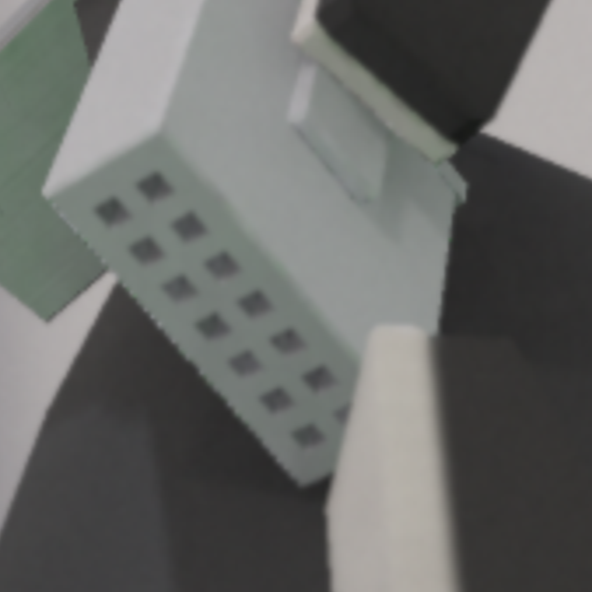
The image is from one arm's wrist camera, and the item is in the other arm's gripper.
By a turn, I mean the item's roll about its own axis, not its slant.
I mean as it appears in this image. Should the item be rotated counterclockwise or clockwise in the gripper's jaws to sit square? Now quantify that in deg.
counterclockwise, 10°
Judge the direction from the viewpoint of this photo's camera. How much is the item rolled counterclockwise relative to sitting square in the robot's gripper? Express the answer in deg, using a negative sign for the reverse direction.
-10
